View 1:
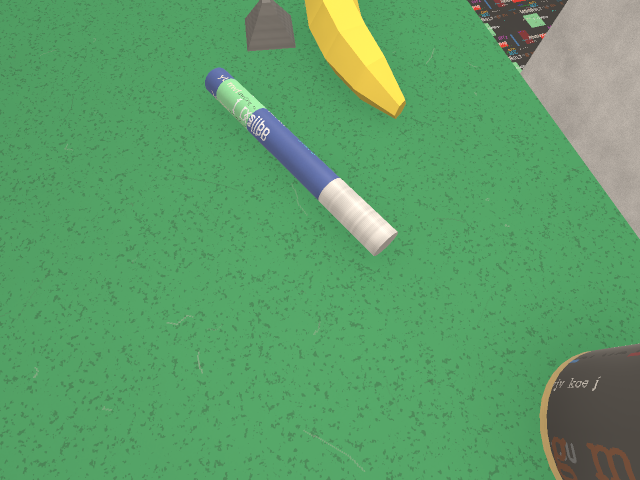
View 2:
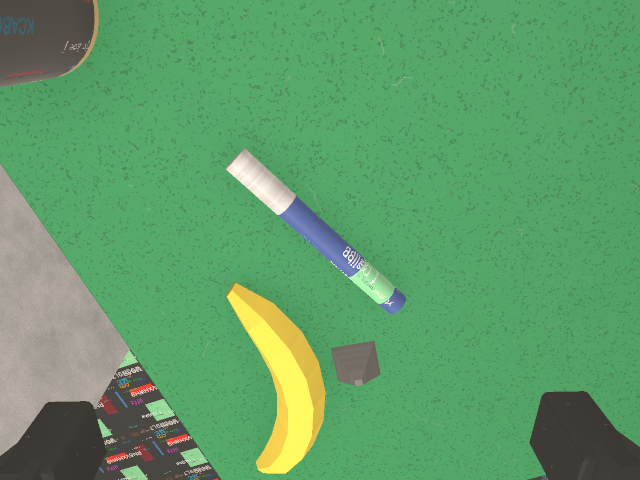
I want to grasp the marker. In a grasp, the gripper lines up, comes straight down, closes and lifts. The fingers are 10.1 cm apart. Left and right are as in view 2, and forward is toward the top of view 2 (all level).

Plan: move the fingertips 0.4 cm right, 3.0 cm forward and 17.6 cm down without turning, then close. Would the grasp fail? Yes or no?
Yes

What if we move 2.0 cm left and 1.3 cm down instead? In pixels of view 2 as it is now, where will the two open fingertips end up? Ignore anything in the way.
(45, 387) and (434, 379)

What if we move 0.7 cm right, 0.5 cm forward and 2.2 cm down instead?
(156, 350) and (526, 343)

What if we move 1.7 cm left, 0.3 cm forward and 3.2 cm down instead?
(88, 333) and (430, 327)

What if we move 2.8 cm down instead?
(143, 349) and (490, 343)

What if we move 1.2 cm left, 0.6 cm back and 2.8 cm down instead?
(105, 365) and (447, 358)

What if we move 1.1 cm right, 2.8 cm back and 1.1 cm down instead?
(177, 468) and (534, 460)

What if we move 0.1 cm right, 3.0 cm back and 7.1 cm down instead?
(195, 340) and (444, 336)
